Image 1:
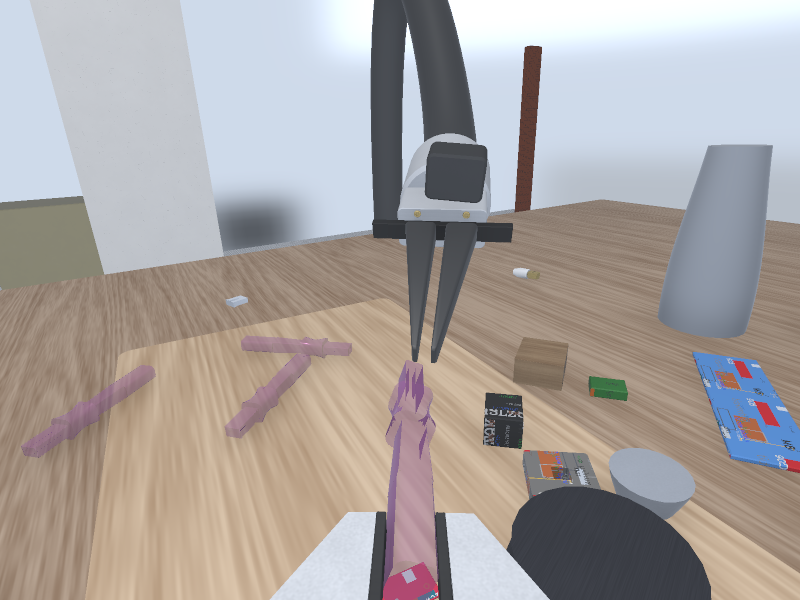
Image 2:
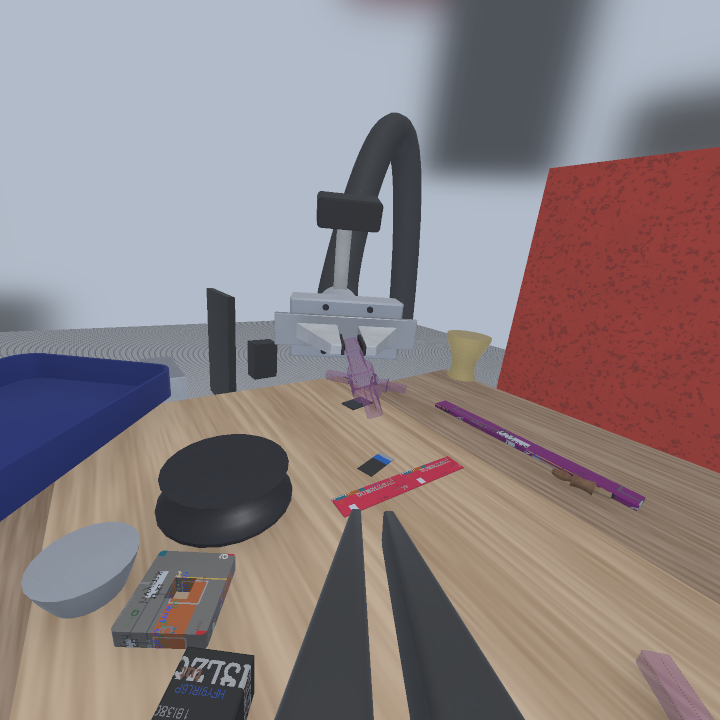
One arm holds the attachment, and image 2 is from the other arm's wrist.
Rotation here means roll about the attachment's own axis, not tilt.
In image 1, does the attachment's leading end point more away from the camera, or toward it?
away

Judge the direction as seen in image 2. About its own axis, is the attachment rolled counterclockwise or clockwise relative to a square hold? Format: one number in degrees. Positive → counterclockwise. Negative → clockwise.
+19
